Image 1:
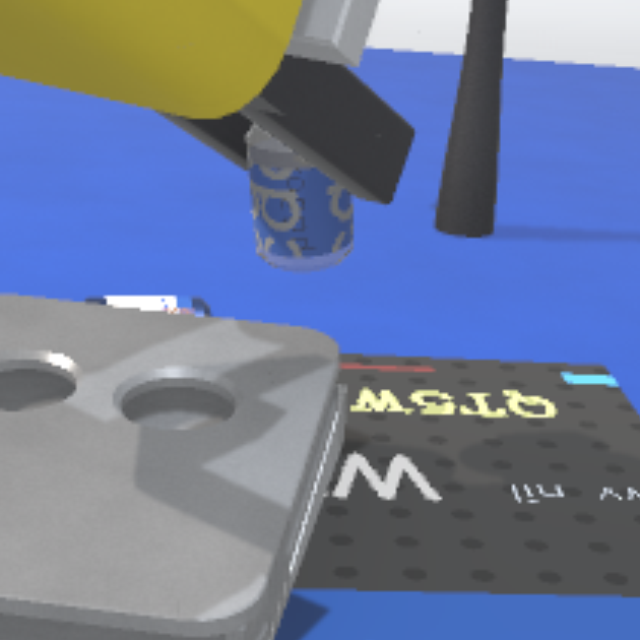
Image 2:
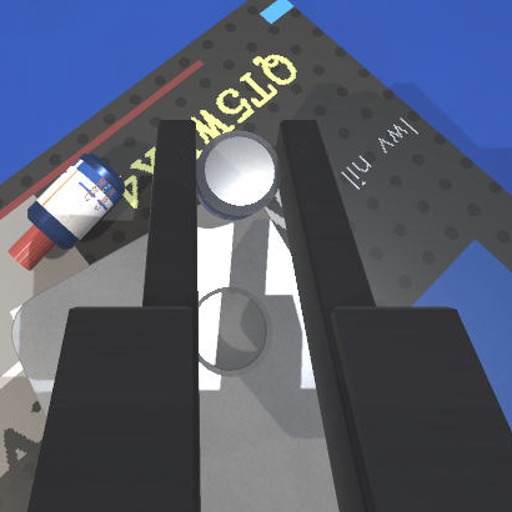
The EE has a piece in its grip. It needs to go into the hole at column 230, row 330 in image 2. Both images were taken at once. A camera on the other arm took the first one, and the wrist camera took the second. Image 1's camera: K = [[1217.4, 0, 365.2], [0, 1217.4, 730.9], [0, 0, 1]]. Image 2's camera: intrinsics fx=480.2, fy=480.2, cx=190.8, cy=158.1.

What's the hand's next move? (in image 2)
Tilt the piece's back end 4° right and 3° toward the top of the picture, pivoting on its leading end. Shift the piece 1.4 mm right and 40.8 mm toward the bottom of the picture. Then guide it straight in.
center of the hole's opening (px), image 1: [178, 397]
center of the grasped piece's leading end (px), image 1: [305, 256]
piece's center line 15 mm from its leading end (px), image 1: [300, 181]
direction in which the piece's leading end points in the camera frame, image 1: [0.03, 0.73, 0.69]
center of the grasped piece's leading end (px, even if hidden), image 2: [230, 185]
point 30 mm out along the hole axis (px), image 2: [248, 344]
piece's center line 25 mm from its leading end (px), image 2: [239, 171]
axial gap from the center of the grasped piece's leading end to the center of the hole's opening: 15.6 mm
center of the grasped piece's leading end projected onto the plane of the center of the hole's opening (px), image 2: [223, 194]
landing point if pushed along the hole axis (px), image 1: [303, 328]

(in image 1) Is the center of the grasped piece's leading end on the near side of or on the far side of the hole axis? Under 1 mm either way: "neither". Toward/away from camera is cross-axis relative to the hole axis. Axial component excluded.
far side

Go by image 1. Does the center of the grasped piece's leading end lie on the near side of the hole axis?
no
